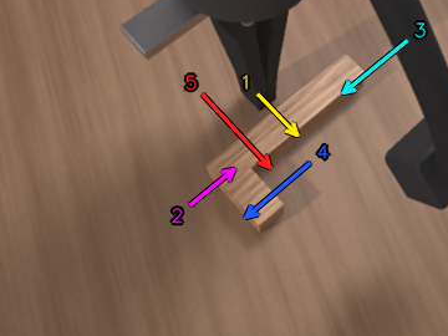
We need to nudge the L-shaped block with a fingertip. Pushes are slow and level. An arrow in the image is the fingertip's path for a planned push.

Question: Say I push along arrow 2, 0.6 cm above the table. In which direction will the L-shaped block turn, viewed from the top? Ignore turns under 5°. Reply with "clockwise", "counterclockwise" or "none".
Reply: none
